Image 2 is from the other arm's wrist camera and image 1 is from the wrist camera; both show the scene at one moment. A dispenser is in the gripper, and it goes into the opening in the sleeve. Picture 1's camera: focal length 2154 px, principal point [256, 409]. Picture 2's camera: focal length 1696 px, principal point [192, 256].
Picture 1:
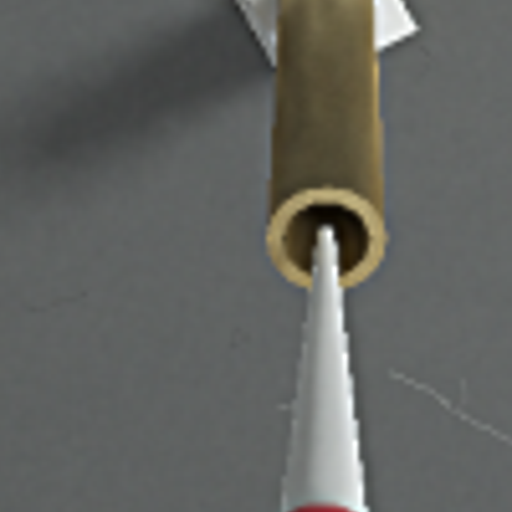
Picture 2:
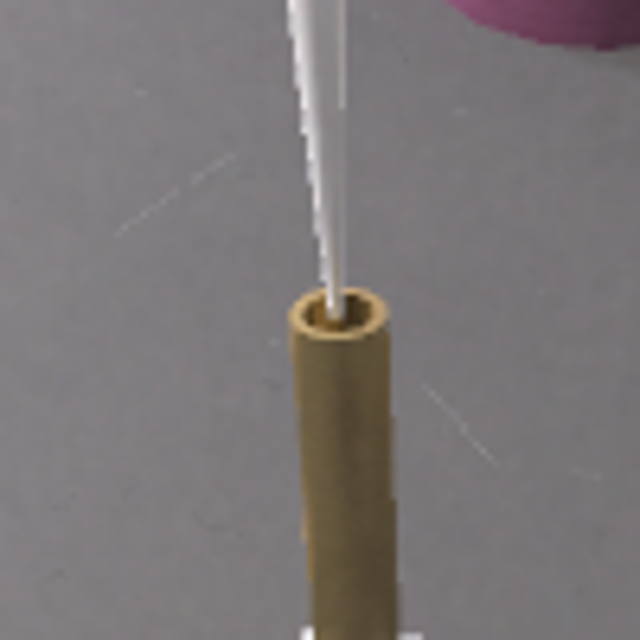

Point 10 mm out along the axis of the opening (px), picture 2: [334, 235]
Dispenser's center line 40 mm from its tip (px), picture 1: [323, 481]
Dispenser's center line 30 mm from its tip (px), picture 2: [321, 70]
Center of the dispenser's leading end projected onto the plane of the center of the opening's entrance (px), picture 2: [335, 316]
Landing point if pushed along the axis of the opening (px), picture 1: [325, 232]

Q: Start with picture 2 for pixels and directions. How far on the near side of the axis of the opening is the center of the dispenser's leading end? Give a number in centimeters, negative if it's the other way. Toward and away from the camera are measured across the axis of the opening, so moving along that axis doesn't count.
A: +0.07
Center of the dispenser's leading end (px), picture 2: [335, 315]
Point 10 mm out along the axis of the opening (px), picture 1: [326, 295]
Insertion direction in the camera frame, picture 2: [0.09, 0.86, 0.50]
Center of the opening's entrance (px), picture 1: [326, 240]
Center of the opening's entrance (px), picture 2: [338, 312]
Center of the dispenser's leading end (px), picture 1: [325, 233]
